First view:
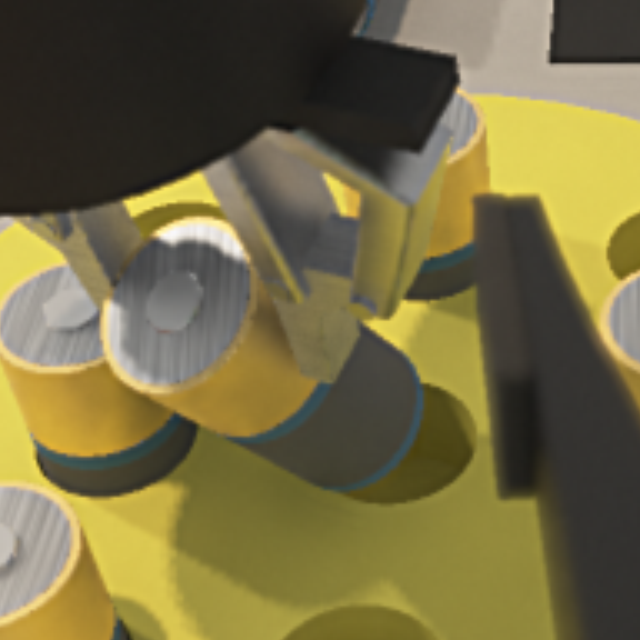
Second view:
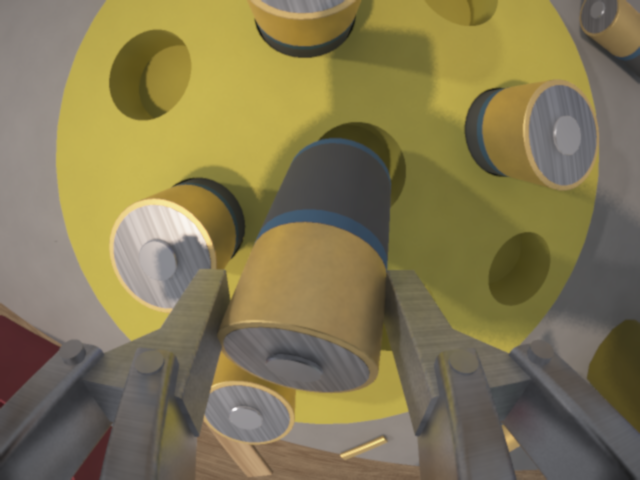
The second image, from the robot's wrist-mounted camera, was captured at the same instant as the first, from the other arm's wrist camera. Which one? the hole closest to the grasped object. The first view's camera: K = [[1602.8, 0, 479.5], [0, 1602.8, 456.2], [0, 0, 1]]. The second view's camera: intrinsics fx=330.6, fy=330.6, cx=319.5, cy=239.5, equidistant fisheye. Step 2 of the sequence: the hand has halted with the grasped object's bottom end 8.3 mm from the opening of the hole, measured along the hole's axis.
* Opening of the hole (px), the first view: (394, 440)
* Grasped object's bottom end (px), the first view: (352, 414)
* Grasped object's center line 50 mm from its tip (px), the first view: (213, 326)
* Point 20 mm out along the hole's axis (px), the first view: (383, 373)
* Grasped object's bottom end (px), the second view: (339, 183)
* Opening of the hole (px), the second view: (357, 172)
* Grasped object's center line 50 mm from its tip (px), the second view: (306, 319)
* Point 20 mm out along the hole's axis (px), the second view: (367, 179)
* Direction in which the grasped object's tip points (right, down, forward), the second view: [0.18, -0.70, 0.69]
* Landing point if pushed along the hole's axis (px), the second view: (336, 180)
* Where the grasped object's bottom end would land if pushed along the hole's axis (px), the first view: (357, 441)

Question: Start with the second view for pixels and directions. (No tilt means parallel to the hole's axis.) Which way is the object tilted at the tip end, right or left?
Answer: Right

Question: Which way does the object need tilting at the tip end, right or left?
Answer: Left

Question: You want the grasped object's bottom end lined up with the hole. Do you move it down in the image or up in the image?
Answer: Up

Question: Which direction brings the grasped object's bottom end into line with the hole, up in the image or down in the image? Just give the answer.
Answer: Up

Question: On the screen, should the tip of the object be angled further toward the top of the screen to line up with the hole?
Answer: No

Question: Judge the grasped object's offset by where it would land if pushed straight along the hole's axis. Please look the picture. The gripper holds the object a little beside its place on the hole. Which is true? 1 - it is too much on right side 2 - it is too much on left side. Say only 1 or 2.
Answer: 2

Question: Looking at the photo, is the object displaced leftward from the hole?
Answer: Yes

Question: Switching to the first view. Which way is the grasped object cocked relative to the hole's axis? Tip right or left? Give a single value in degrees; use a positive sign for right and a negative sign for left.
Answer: 25

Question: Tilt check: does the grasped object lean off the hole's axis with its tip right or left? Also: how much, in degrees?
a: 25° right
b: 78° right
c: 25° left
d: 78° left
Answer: a

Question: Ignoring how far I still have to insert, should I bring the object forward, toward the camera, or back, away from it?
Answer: I should bring it forward.

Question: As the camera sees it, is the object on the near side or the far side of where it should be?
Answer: the far side
